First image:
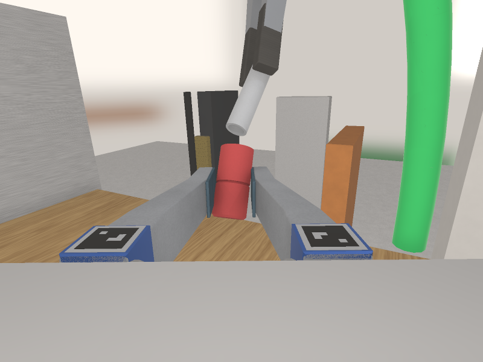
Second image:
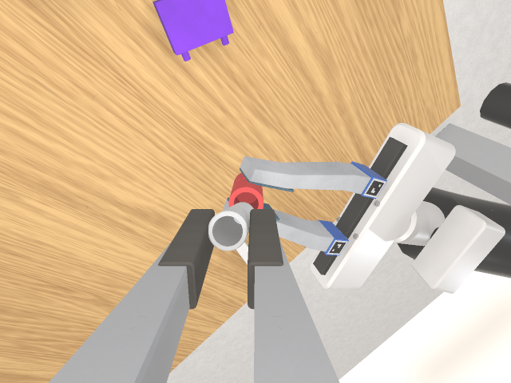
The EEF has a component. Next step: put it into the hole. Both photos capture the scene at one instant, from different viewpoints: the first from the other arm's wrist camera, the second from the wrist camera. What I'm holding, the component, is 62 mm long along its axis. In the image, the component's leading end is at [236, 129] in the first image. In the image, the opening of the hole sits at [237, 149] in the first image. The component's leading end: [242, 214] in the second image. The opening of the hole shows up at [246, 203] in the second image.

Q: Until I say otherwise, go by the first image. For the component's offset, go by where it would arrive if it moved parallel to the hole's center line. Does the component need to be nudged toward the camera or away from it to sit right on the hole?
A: Toward it

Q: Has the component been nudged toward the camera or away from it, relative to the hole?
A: Away from it

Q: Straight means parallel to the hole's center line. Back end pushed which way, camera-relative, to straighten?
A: Toward the camera.

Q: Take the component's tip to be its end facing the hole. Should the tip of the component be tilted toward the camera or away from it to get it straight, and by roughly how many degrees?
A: Away from the camera, 8°

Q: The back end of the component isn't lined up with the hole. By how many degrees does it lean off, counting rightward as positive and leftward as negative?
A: +14°

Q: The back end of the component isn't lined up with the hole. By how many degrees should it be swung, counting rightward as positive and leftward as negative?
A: -14°

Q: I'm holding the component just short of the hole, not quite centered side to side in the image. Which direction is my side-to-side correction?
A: Rightward.

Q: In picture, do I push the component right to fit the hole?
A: Yes
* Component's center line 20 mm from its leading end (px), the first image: [246, 105]
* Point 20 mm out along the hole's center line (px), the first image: [241, 119]
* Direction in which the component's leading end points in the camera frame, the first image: [-0.35, 0.89, -0.30]
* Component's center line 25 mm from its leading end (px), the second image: [238, 219]
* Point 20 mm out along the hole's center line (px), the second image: [245, 216]
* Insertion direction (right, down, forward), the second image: [0.00, -0.29, 0.96]
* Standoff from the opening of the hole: 13.1 mm
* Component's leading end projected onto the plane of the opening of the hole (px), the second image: [243, 207]
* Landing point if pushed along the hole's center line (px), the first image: [233, 148]
